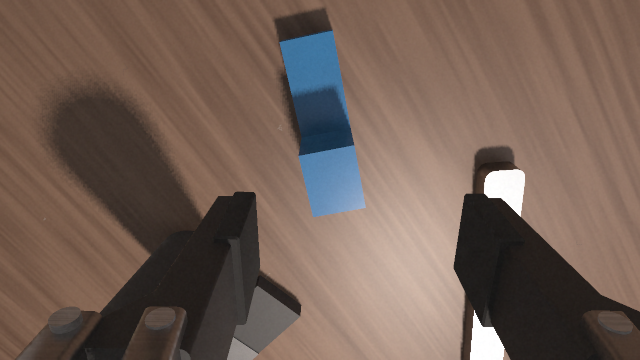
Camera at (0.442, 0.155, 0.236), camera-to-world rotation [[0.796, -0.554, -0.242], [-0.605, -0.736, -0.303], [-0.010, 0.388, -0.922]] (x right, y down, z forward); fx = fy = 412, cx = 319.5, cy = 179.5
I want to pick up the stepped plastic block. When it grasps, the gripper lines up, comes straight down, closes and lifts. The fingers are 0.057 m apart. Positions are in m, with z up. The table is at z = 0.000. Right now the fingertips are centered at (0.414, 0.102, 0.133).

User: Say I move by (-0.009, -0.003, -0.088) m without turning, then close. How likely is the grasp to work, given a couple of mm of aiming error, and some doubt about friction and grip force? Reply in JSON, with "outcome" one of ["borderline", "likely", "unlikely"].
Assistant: {"outcome": "borderline"}

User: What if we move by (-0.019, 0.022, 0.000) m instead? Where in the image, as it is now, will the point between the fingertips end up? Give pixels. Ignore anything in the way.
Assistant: (255, 212)

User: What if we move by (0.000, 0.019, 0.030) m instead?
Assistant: (316, 243)

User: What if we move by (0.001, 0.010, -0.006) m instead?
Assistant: (338, 196)

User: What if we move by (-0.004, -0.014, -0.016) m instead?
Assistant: (369, 244)

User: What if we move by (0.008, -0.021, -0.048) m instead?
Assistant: (395, 197)

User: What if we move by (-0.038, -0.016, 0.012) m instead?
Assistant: (285, 357)

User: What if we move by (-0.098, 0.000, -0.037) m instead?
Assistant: (162, 308)
